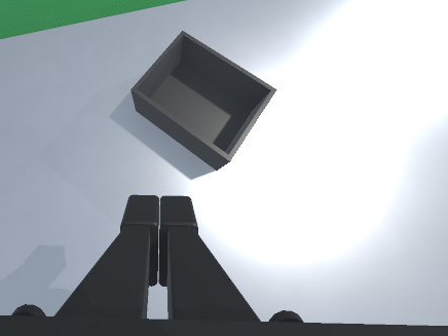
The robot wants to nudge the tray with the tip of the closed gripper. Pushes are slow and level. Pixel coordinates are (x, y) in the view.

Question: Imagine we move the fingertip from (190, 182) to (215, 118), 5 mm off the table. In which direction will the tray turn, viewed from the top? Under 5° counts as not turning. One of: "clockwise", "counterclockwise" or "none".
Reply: counterclockwise
